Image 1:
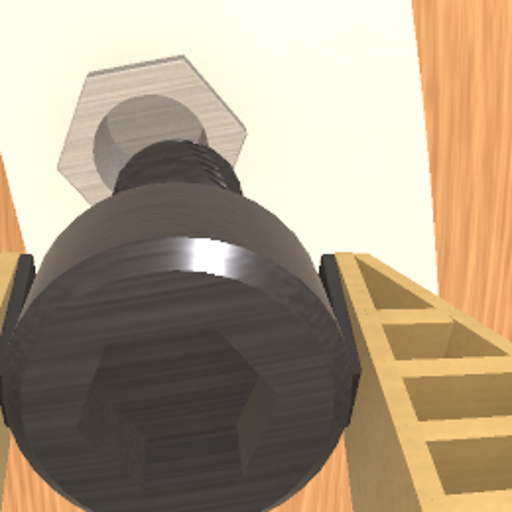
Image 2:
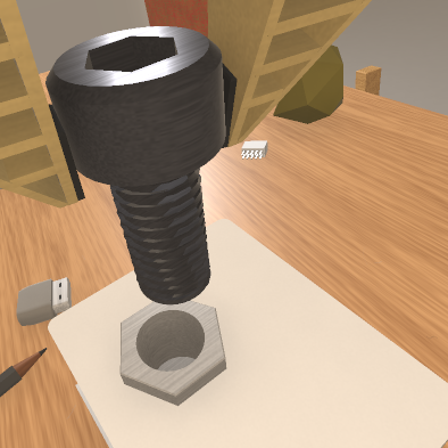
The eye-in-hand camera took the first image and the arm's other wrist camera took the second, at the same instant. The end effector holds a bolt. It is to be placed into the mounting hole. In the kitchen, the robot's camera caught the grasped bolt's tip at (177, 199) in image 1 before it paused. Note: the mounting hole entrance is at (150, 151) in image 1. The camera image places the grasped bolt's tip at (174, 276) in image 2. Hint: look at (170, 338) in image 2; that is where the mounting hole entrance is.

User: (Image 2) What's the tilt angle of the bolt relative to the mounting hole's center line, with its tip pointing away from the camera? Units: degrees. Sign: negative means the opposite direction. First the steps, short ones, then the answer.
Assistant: If it were straight, the bolt would be seen about 41° from end-on
It's seen about 41° from end-on
Its back end leans 41 - 41 = 0°
So: 0

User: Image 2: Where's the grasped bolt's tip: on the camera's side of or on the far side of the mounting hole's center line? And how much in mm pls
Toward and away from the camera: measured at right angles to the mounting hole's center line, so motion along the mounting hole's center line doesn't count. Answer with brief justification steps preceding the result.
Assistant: Image 2: tip at (174, 276), mounting hole at (170, 338)
Image 1: tip at (177, 199), mounting hole at (150, 151)
Let g be the gap along the axis, d the offset away from image 2's camera, and s the offset to the right in image 2
s ≈ 4.9 mm
In image 2 it looks 15.2 mm out along the axis: 0.55 g + 0.84 d - 0.03 s = 15.2
In image 1 it looks 6.7 mm out along the axis: 0.26 g - 0.96 d + 0.1 s = 6.7
Solving: g = 26.7 mm, d = 0.8 mm
So: far side, 0.8 mm

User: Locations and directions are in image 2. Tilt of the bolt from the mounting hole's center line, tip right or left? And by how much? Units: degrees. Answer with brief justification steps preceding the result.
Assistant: Tip at (174, 276)
50 mm back along its center line: (140, 100)
If it were straight, that would be at (139, 101)
The difference has a component of 0.6 px right
At about 5.37 px/mm, that's 0.6 / 5.37 = 0.1 mm
Its back end leans asin(0.1 / 50) = 0° that way
So: 0°

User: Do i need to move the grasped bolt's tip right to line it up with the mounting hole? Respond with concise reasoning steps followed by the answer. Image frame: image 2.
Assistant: Tip at (174, 276), mounting hole at (170, 338)
Gap along the axis ≈ 26.6 mm
Pushed straight in, it lands at (185, 332)
Its miss has a component of 15.9 px right
Scale that way ≈ 3.25 px/mm
Offset = 15.9 / 3.25 = 4.9 mm
So: no
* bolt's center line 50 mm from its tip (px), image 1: (177, 364)
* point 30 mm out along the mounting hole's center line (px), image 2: (154, 274)
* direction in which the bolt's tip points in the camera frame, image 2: [0.12, 0.74, 0.66]
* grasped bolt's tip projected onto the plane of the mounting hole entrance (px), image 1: (177, 153)
